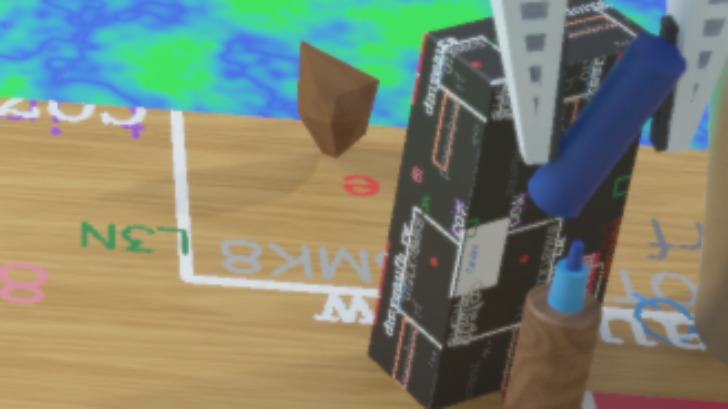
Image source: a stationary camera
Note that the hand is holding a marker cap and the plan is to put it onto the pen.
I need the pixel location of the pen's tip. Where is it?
(578, 243)
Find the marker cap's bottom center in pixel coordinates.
(552, 198)
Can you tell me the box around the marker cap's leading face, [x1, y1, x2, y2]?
[527, 177, 578, 219]
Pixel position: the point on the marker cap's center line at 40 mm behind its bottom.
(660, 53)
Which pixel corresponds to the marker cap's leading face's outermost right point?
(578, 211)
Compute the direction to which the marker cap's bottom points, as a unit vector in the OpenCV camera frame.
[-0.33, 0.71, 0.63]
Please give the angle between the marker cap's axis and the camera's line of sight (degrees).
55 deg
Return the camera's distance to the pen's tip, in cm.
49.8 cm
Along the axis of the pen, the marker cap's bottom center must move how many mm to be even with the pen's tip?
1.9 mm
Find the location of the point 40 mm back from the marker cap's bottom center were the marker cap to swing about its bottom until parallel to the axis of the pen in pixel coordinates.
(591, 18)
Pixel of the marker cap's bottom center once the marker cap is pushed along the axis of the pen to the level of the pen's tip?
(551, 206)
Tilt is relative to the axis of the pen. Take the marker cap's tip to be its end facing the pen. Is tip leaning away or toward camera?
away
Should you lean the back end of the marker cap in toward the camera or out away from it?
away
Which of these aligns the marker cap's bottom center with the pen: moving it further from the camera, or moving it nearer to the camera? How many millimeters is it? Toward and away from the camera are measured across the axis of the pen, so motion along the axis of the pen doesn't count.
Nearer, 10.8 mm
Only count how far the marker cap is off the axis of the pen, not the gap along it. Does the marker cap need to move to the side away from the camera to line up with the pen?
No
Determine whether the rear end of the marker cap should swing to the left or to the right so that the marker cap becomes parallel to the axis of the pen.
Left
